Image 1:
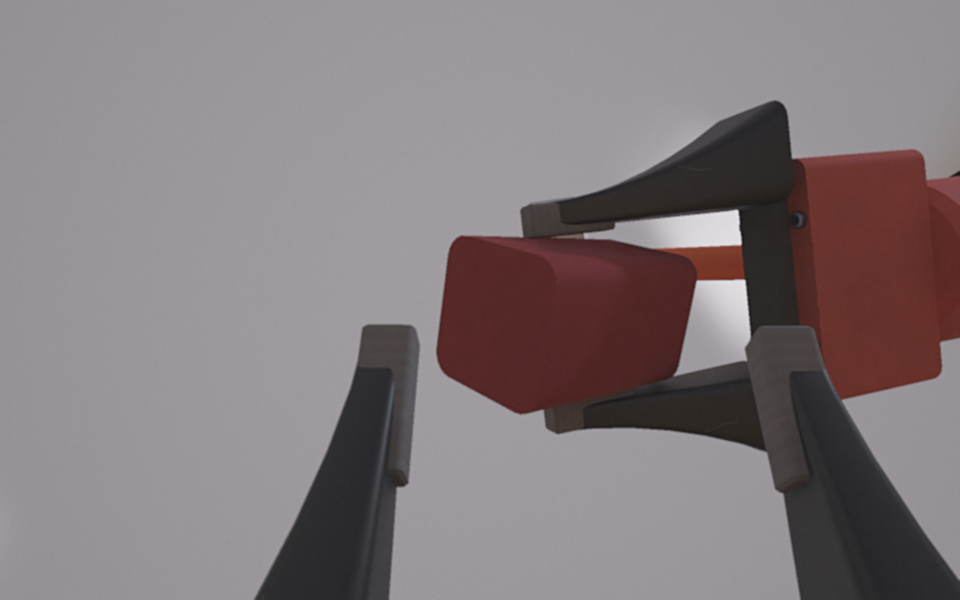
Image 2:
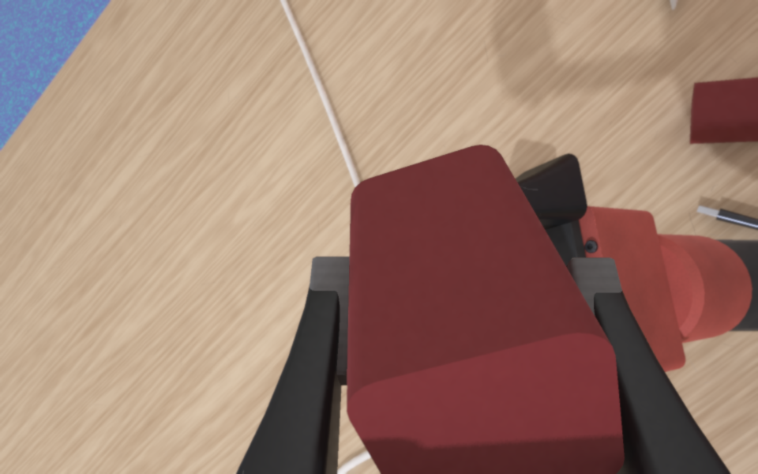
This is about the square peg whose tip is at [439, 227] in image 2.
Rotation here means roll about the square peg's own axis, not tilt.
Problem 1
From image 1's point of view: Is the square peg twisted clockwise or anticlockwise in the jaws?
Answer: Clockwise

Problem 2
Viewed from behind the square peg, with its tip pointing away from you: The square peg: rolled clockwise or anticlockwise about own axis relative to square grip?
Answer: Anticlockwise

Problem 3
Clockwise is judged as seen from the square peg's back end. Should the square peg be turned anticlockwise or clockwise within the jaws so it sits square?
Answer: Clockwise

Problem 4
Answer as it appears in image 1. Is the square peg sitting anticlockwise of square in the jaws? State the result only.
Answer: No
